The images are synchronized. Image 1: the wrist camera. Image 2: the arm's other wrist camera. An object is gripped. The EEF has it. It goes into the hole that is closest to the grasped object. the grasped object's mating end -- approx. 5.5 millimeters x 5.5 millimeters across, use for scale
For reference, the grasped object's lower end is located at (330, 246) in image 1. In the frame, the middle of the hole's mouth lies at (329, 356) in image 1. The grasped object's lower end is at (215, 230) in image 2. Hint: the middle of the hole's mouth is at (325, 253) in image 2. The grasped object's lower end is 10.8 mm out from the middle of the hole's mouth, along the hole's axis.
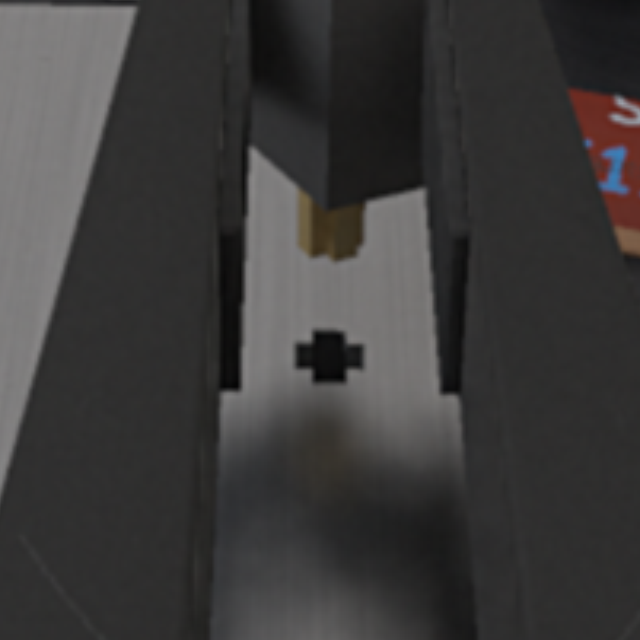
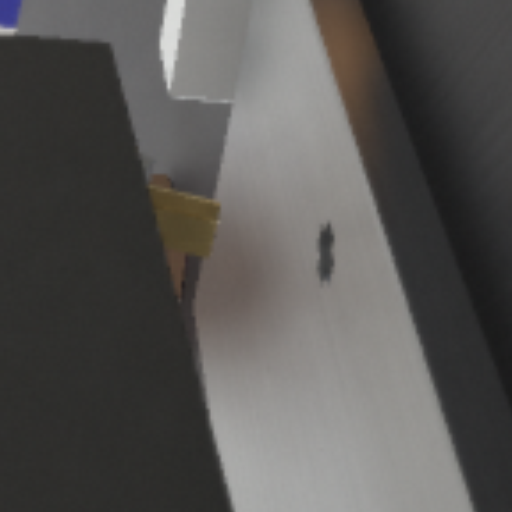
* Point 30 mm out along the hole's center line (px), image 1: (334, 89)
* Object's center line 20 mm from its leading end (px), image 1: (335, 32)
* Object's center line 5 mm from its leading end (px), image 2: (166, 218)
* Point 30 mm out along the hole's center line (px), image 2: (26, 228)
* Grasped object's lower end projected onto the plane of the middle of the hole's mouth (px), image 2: (321, 239)
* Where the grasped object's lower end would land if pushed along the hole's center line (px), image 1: (329, 337)

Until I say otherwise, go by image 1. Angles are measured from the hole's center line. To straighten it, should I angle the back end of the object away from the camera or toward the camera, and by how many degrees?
Toward the camera, 15 degrees

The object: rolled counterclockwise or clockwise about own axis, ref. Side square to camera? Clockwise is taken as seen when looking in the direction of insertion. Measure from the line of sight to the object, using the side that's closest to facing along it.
Counterclockwise

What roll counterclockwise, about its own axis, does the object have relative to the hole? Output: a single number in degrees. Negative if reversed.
+29

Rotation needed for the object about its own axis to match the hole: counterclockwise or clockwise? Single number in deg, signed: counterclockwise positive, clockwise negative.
-29

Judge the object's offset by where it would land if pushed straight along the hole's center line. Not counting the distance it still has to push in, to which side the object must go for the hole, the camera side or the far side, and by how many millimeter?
To the camera side, 2 mm.

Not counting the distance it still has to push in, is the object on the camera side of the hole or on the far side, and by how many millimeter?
On the far side, 2 mm.

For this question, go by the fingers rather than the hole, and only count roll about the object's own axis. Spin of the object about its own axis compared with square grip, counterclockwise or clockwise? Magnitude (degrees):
Counterclockwise, 29°

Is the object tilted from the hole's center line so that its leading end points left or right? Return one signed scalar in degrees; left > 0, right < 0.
0
